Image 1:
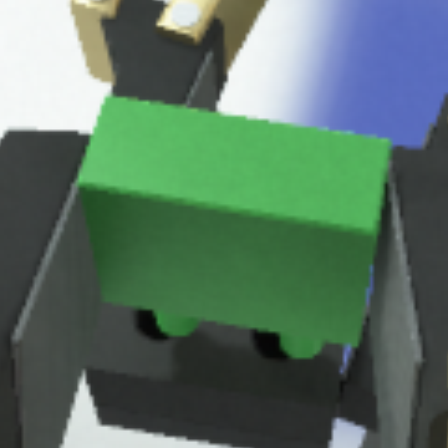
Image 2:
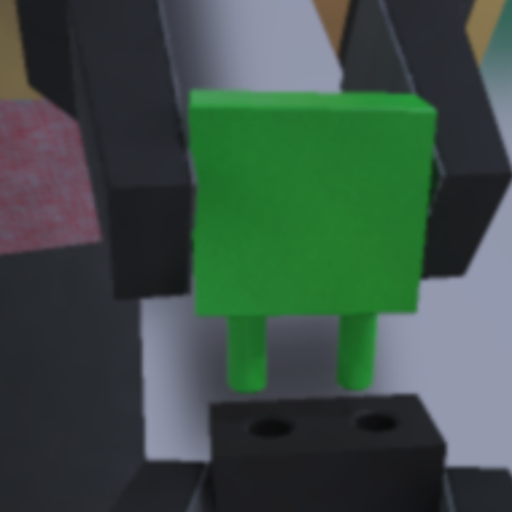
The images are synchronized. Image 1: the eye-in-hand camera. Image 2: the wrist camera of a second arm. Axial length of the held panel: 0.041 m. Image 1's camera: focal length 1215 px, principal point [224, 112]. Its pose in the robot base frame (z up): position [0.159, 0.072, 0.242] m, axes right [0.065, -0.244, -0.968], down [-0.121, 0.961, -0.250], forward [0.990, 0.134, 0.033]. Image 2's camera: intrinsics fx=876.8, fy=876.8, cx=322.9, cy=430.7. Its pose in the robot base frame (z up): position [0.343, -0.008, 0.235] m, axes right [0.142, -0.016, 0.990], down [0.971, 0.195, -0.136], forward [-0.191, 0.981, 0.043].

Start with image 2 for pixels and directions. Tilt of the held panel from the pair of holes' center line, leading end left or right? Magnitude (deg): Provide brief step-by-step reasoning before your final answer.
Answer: Leading end at [301, 385]
30 mm back along its center line: [307, 183]
If it were straight, that would be at [304, 182]
The difference has a component of 3.1 px right
At about 7.49 px/mm, that's 3.1 / 7.49 = 0.4 mm
Its back end leans asin(0.4 / 30) = 1° that way, so its leading end points left
Answer: 1 deg left

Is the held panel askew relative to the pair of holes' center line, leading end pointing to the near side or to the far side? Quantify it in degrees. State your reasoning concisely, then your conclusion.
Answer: If it were straight, the held panel would be seen about 65° from end-on
It's seen about 64° from end-on
Its back end leans 65 - 64 = 1° to the near side, so its leading end points to the far side
Answer: 1 deg to the far side

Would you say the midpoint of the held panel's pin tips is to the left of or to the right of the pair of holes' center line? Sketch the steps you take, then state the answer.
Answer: Leading end at [301, 385], pair of holes at [323, 422]
Gap along the axis ≈ 5.3 mm
Pushed straight in, it lands at [300, 417]
Its miss has a component of 22.5 px left
Scale that way ≈ 6.59 px/mm
Offset = 22.5 / 6.59 = 3.4 mm
Answer: Left

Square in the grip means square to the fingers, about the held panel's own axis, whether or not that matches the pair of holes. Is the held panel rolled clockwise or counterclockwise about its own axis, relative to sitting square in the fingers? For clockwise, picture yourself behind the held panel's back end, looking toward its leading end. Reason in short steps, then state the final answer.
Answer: Across its leading end, its midline runs from [228, 387] to [372, 383]
Square in the fingers, that would run from [230, 392] to [369, 379]
So it's rolled about 8° clockwise
Answer: Clockwise

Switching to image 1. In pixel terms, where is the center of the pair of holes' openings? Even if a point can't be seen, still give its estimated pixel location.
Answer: [219, 325]

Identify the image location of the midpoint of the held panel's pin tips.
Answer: [239, 329]

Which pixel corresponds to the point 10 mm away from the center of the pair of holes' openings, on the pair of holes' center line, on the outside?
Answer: [218, 293]

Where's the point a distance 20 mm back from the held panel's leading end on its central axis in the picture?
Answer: [237, 256]

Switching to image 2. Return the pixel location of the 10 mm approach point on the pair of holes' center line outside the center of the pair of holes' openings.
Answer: [324, 361]

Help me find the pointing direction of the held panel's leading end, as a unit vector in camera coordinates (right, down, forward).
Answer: [-0.04, 0.87, 0.49]

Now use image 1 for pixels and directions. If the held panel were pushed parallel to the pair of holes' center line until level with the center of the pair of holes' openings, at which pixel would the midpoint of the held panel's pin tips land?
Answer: [239, 344]

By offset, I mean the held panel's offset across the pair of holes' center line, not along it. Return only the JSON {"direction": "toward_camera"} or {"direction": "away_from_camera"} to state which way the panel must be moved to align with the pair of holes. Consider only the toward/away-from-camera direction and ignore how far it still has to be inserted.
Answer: {"direction": "away_from_camera"}

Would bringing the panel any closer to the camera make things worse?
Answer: Yes
